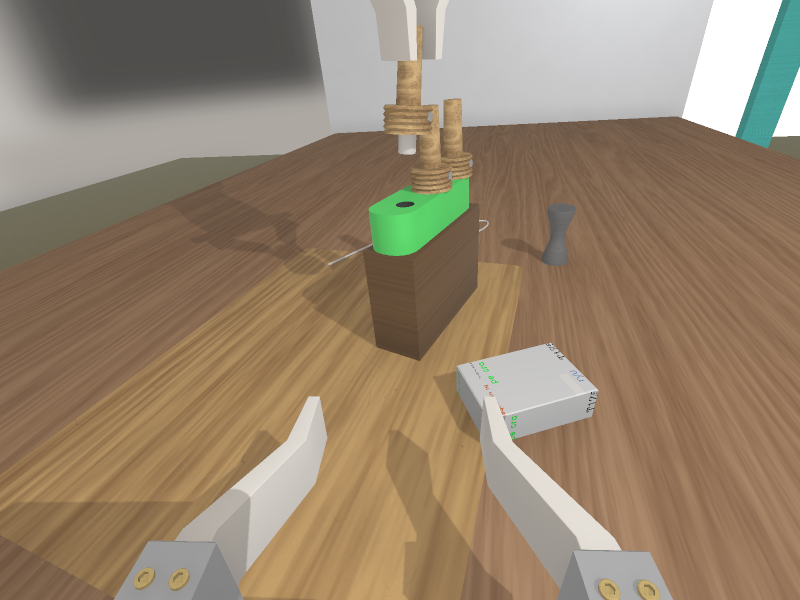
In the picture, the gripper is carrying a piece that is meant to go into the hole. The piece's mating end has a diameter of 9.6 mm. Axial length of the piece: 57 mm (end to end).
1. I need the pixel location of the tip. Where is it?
[406, 153]
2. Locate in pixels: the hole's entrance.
[405, 204]
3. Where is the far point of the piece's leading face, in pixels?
[406, 152]
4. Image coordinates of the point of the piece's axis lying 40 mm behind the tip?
[409, 68]
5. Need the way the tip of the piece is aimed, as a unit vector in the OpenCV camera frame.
[-0.03, 0.89, 0.46]
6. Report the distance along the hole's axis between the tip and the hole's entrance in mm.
26 mm
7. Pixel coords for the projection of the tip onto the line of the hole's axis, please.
[401, 156]
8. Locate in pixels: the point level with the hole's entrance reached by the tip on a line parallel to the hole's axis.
[410, 200]
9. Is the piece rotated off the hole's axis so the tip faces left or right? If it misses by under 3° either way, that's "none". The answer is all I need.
left
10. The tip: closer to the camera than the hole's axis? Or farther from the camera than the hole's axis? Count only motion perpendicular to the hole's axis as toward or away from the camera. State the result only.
farther
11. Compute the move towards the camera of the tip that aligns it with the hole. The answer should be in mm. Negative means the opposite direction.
7
